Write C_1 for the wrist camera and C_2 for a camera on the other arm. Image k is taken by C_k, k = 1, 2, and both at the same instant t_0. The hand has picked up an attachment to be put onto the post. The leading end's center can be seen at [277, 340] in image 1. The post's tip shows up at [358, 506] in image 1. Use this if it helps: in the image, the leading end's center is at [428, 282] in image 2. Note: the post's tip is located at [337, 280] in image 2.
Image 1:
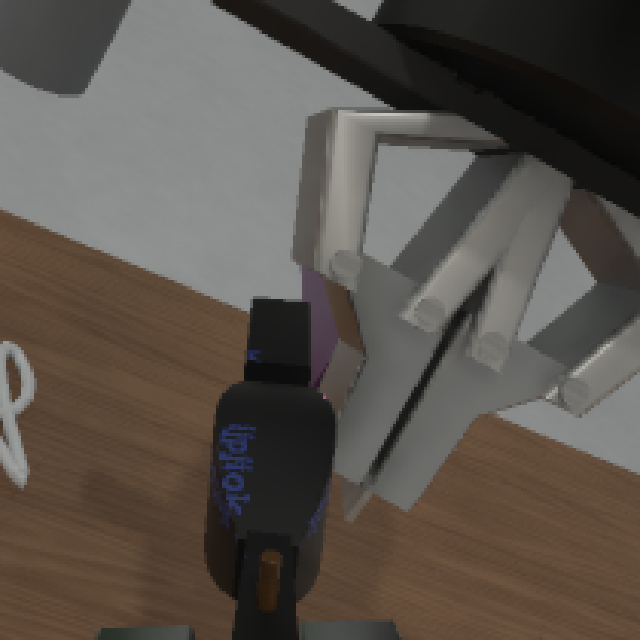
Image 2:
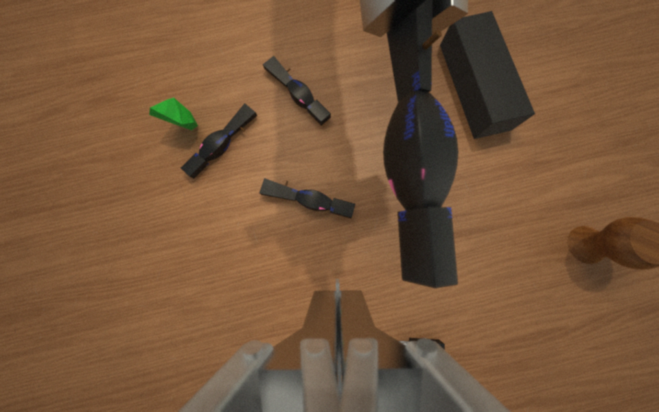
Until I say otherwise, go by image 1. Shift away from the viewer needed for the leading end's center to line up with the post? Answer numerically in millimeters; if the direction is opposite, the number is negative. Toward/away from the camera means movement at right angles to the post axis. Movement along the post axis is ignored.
30.2

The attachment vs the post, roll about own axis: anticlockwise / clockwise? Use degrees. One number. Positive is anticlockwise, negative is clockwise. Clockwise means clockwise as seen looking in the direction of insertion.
25

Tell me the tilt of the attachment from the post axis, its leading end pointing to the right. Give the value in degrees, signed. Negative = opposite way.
1

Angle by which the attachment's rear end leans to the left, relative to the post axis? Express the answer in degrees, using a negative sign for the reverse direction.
1

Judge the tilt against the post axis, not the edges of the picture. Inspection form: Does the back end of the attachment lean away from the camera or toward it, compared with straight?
The back end leans 4° away from the camera.

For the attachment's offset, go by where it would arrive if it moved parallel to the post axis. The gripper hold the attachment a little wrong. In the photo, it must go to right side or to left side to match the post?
Right side

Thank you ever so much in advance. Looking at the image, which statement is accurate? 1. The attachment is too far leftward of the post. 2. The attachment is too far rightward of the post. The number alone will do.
1
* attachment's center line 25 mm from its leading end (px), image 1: [272, 425]
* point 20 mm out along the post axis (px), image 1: [367, 579]
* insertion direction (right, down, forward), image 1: [0.08, -0.31, 0.95]
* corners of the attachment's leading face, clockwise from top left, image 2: [401, 280], [422, 277], [459, 284], [435, 288]
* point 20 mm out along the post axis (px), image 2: [336, 225]
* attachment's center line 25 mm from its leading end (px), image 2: [421, 195]
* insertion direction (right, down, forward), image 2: [0.02, 1.00, -0.03]
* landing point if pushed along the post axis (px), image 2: [428, 296]
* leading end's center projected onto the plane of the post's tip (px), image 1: [277, 330]
